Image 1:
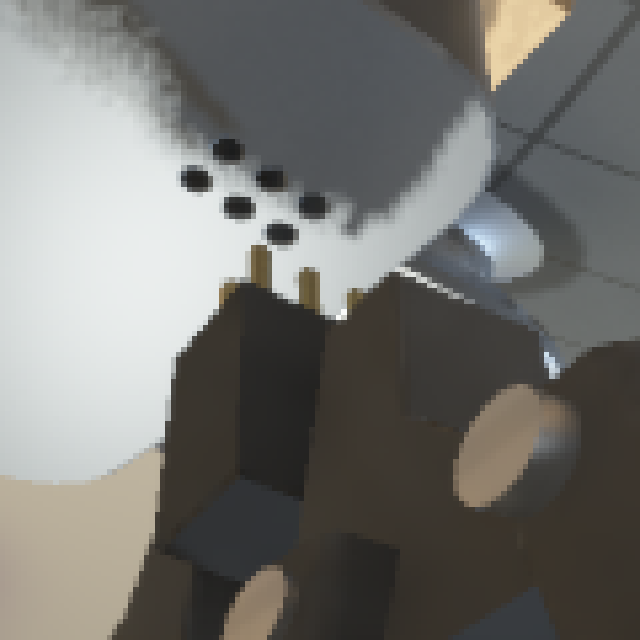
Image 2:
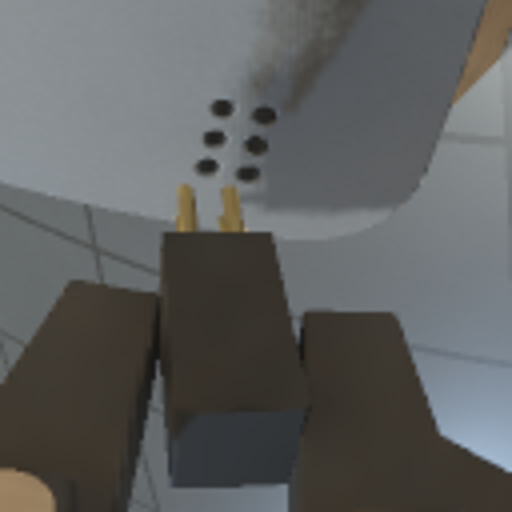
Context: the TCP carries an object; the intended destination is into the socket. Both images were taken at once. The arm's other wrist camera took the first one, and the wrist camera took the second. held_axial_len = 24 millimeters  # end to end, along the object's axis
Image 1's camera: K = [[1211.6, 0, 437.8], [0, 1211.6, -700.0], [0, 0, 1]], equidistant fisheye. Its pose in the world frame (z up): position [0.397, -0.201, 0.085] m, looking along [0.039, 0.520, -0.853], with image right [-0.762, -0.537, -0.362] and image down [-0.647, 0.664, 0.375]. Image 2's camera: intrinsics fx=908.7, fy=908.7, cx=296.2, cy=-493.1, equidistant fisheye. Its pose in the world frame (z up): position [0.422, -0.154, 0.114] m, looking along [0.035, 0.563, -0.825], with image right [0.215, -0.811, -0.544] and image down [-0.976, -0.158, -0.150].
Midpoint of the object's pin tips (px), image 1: (293, 292)
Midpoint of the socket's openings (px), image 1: (254, 194)
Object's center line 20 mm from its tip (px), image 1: (300, 500)
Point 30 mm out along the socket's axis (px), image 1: (188, 533)
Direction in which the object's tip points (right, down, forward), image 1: [-0.12, 0.18, 0.98]
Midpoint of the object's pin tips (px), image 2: (205, 218)
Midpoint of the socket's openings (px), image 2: (236, 143)
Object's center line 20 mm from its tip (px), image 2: (230, 406)
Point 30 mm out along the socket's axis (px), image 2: (227, 420)
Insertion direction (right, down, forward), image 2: [-0.04, 0.03, 1.00]
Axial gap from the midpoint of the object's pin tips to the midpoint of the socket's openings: 5 mm
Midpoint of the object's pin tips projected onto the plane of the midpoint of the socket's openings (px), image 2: (207, 180)
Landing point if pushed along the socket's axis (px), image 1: (300, 243)
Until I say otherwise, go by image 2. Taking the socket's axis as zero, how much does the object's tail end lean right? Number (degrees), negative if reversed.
+7.2
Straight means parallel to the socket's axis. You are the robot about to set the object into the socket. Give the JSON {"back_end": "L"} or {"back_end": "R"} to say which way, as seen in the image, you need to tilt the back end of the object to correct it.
{"back_end": "L"}
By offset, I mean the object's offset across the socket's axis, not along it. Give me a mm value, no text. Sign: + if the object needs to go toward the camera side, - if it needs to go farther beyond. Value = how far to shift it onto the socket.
5
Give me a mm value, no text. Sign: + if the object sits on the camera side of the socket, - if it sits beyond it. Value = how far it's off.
-5
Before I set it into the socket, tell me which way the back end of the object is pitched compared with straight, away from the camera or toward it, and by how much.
Away from the camera by 1.8°
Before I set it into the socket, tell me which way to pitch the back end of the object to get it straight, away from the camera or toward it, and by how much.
Toward the camera by 1.8°
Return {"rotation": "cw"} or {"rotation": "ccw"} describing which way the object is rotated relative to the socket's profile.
{"rotation": "ccw"}
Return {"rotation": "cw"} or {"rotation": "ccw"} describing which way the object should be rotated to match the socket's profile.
{"rotation": "cw"}
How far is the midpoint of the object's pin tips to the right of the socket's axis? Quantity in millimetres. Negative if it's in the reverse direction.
-2
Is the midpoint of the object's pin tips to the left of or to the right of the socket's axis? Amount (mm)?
Left, 2 mm
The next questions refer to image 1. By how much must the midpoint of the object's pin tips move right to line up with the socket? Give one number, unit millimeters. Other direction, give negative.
-3
